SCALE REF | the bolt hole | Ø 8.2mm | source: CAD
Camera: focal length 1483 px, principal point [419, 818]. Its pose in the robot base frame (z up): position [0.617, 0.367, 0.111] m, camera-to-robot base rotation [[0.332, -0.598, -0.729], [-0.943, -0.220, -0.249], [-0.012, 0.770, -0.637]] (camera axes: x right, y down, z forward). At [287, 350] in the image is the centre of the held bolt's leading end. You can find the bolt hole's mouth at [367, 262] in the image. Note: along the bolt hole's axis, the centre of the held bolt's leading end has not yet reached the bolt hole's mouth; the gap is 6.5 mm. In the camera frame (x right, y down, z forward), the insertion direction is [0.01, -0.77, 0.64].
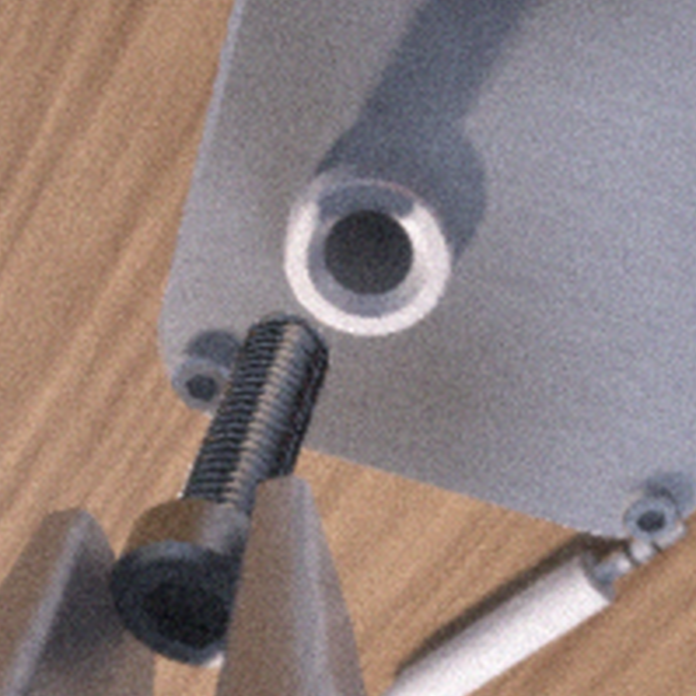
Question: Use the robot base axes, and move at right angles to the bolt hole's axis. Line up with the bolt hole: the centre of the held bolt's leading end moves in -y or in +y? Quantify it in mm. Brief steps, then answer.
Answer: Move right ≈ 6.3 mm, along [0.21, -0.98, 0.00]
Move away from the camera ≈ -5.6 mm, along [-0.98, -0.21, 0.00]
y: 6.3 × -0.98 + -5.6 × -0.21 = -5.0 mm
Final answer: 5.0 mm -y
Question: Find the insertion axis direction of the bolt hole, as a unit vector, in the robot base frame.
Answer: [0.00, 0.00, -1.00]
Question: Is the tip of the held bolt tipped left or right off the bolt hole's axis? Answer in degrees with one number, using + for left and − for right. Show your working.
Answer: Tip at [287, 350]
30 mm back along its center line: [203, 573]
If it were straight, that would be at [260, 576]
The difference has a component of 57.3 px left
At about 13.35 px/mm, that's 57.3 / 13.35 = 4.3 mm
Its back end leans asin(4.3 / 30) = 8° that way, so its tip points right
Final answer: -8
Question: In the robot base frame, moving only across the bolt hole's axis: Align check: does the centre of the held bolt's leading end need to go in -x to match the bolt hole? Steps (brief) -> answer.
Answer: Move right ≈ 6.3 mm, along [0.21, -0.98, 0.00]
Move away from the camera ≈ -5.6 mm, along [-0.98, -0.21, 0.00]
x: 6.3 × 0.21 + -5.6 × -0.98 = 6.8 mm
Final answer: no
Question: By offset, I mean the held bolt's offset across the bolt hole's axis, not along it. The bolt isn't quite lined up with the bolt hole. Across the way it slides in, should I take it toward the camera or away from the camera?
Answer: toward
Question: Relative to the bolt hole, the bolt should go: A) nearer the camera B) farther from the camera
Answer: A
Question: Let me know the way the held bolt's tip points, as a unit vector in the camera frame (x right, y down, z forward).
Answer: [0.16, -0.76, 0.63]
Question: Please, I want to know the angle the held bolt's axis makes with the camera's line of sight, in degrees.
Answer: 35
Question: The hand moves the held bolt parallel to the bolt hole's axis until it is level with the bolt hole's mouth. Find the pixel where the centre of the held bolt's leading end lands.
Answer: [292, 309]
